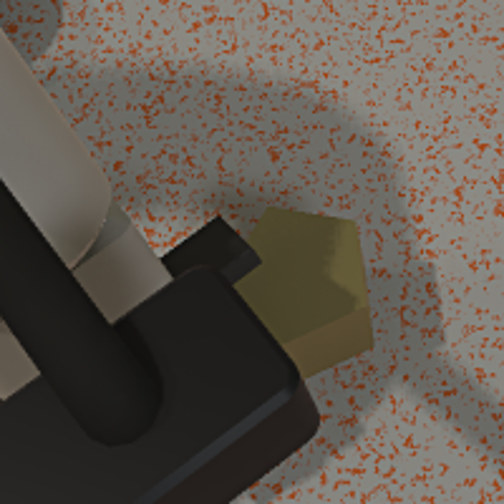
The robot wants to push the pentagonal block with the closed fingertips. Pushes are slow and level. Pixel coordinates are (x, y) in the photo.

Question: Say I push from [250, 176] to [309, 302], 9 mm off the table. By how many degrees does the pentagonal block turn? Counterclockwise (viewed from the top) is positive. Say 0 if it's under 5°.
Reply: 0

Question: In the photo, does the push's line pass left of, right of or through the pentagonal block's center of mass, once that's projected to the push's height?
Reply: Through it

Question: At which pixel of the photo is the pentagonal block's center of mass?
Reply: [305, 293]

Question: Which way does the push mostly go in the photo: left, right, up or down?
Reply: down
